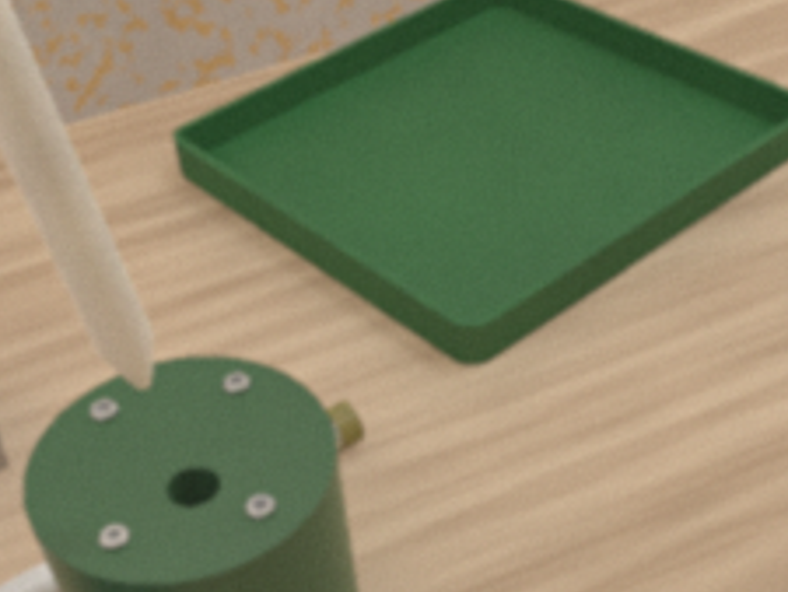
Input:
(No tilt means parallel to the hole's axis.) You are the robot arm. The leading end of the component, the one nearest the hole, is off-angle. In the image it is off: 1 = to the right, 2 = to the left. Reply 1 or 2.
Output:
1
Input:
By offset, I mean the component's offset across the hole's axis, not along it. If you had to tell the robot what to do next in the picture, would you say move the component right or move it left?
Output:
I'd say move it right.
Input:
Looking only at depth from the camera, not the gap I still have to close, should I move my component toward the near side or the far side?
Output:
Toward the far side.
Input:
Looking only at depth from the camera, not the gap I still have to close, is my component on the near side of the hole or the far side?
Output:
It's on the near side.
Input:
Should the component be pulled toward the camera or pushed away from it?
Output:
pushed
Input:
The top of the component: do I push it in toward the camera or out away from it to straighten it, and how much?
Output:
In toward the camera, 9 degrees
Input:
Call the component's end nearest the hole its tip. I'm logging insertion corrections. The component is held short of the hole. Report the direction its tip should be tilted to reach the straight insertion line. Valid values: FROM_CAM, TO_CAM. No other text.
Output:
FROM_CAM
